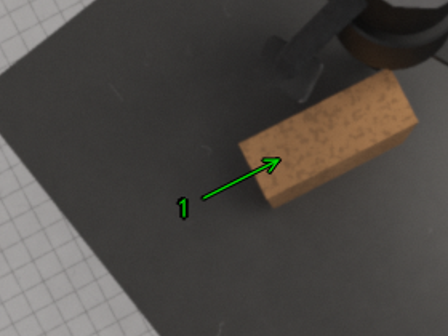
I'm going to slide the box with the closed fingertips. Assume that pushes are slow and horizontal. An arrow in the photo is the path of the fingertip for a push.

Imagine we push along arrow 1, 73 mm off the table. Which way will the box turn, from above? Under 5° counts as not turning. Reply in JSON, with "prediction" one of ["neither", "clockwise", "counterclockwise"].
{"prediction": "neither"}
